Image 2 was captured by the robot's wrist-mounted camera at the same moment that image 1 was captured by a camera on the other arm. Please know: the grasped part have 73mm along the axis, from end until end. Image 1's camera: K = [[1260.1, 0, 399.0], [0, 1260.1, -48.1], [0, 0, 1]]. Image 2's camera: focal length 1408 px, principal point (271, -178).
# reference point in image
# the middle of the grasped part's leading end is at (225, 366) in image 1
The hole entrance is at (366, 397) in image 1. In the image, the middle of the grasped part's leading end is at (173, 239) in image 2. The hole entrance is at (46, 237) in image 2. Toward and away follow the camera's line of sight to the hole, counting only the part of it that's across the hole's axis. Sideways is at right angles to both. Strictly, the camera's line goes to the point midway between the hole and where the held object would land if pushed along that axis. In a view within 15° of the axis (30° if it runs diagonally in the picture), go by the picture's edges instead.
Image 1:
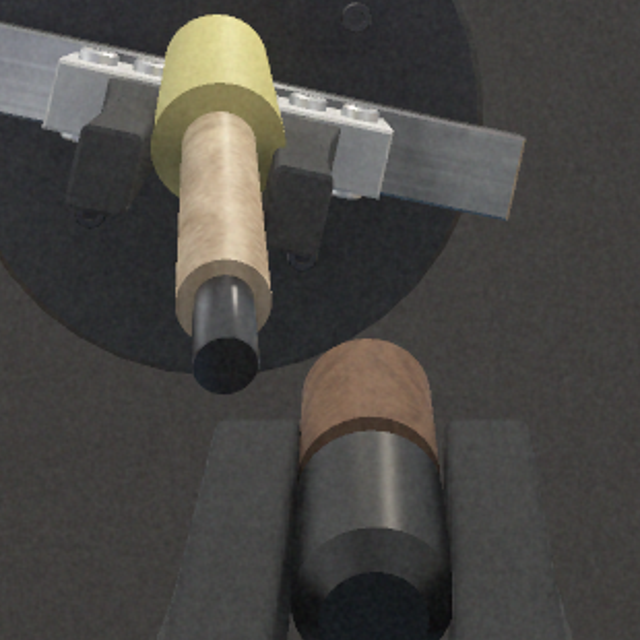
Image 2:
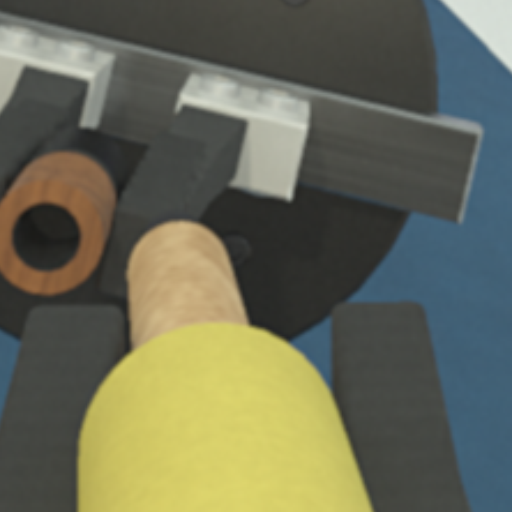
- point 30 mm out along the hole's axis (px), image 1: (360, 234)
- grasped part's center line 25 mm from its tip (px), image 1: (221, 222)
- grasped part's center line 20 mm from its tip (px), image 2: (186, 315)
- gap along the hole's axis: 1 mm
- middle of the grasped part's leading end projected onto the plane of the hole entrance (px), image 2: (173, 237)
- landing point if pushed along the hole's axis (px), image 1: (224, 371)
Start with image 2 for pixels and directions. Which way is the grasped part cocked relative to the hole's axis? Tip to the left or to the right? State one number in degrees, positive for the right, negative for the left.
-6
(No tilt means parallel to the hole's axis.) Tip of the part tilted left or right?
Left
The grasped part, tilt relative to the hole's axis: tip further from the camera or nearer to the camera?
further
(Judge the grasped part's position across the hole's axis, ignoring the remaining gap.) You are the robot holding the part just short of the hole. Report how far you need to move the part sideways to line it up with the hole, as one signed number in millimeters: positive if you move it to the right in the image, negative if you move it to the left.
-10 mm
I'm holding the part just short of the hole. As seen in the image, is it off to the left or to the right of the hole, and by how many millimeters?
To the right, 10 mm
